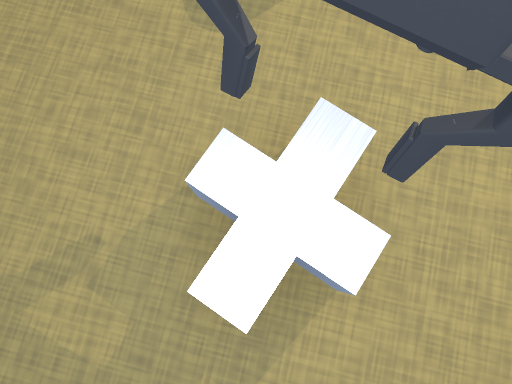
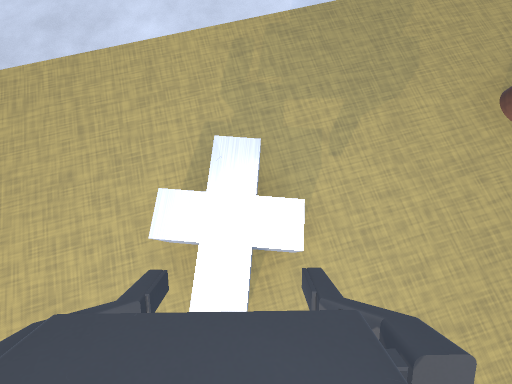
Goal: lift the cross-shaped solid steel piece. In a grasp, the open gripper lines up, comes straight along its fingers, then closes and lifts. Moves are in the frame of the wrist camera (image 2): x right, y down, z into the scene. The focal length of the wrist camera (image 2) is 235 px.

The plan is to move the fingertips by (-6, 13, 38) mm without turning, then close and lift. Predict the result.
It swings in the fingers, since they grip too far from its center of mass.
